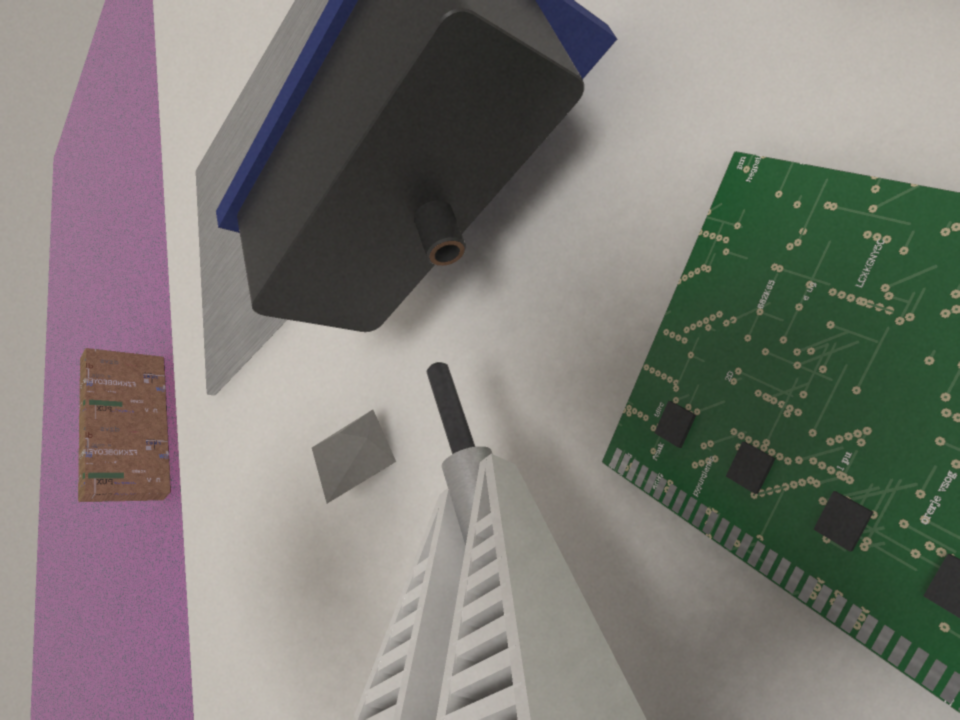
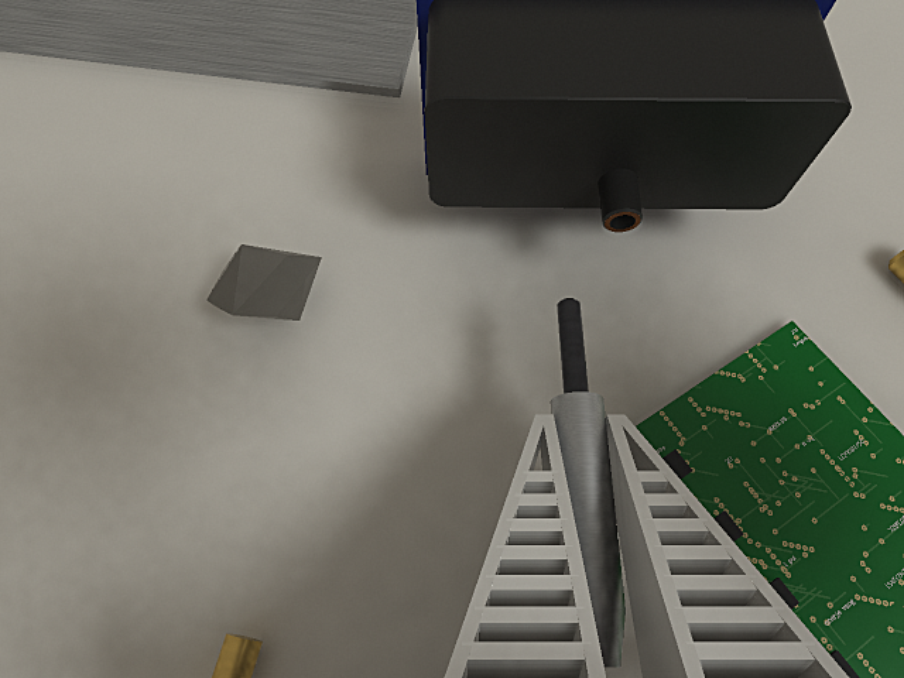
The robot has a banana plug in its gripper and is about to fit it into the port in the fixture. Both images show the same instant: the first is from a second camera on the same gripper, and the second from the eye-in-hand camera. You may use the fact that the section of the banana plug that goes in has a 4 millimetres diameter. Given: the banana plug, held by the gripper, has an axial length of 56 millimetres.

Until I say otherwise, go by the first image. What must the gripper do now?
Move the banana plug 8 mm right and 8 mm towards the camera. Then push it straight in.
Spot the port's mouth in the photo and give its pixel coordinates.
[447, 253]
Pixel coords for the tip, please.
[436, 366]
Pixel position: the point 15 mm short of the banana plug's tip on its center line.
[461, 442]
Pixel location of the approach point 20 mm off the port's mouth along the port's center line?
[480, 346]
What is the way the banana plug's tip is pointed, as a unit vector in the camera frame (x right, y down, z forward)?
[-0.30, -0.82, 0.49]
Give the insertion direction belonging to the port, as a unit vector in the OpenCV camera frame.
[-0.30, -0.83, 0.48]
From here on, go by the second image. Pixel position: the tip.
[568, 301]
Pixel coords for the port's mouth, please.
[622, 222]
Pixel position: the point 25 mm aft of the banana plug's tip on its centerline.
[580, 443]
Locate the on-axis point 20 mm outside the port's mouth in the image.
[634, 319]
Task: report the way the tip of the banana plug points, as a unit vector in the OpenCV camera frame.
[0.00, -0.91, 0.42]
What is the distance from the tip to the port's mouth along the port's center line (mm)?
17
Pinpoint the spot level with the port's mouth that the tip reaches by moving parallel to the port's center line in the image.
[562, 221]
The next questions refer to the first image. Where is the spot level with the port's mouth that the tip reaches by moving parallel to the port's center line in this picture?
[412, 291]
